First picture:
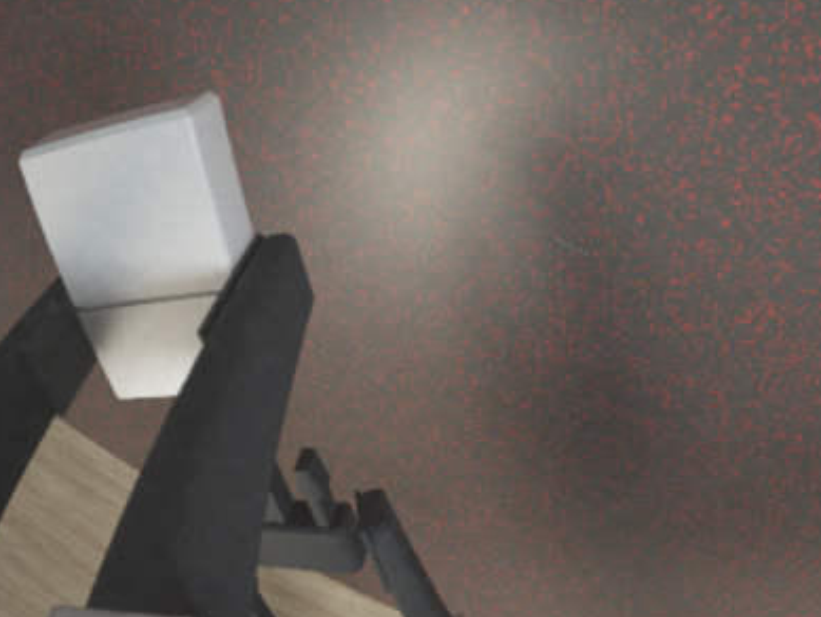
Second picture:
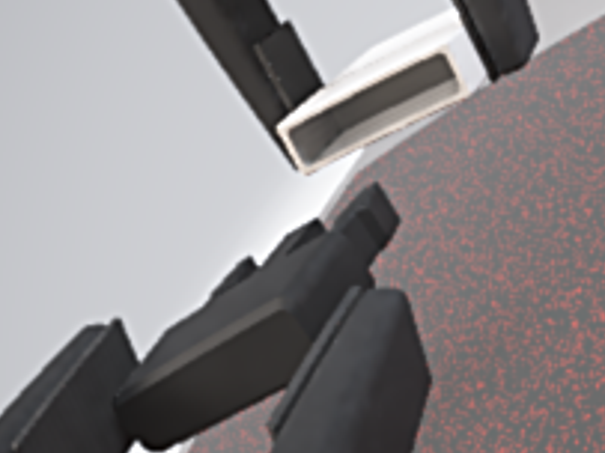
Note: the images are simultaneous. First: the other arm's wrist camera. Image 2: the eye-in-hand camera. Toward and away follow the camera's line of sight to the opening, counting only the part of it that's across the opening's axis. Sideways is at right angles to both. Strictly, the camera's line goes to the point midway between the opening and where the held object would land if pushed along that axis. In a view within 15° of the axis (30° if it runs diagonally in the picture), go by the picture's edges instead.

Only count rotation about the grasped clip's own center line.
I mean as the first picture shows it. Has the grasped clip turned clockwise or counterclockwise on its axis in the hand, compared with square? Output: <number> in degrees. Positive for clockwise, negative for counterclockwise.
19
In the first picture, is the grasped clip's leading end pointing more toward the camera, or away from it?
toward
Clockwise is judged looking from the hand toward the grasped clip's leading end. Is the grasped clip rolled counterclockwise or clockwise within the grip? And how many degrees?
19° counterclockwise
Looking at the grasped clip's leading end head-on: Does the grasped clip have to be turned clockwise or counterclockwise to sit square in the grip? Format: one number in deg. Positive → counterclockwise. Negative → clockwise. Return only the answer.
19
